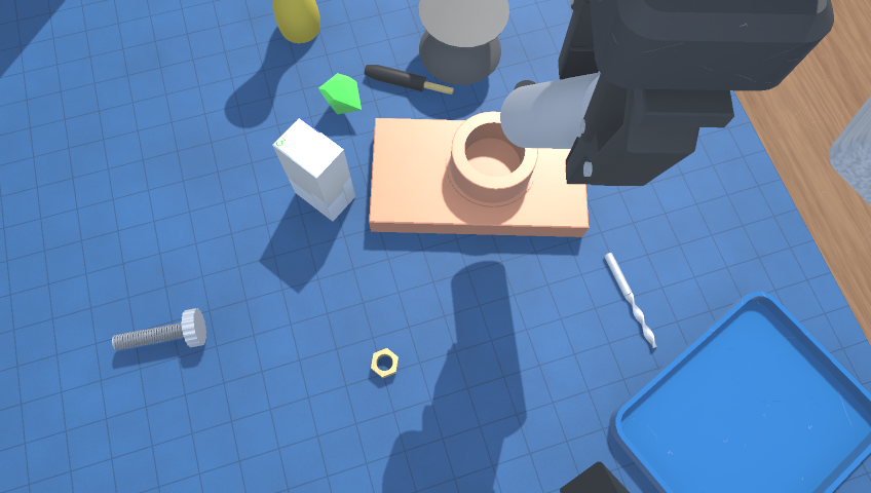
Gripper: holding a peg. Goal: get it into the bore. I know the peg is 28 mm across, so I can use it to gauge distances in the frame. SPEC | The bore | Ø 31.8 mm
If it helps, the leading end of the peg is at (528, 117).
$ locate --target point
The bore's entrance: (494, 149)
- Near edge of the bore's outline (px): (487, 175)
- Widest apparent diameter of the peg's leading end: 62 px
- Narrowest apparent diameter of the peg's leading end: 55 px
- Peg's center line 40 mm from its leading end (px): (574, 113)
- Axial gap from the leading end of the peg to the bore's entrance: 40.6 mm
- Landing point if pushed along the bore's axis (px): (515, 157)
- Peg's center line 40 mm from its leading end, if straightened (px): (544, 64)
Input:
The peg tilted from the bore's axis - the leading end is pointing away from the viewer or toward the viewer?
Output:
Away
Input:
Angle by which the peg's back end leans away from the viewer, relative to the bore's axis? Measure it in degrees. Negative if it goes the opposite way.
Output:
-23
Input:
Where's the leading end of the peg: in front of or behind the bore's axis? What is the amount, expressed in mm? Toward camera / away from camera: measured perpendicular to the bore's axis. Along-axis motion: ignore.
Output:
In front, 1.8 mm
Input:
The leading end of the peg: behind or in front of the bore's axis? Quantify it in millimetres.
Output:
In front, 1.8 mm
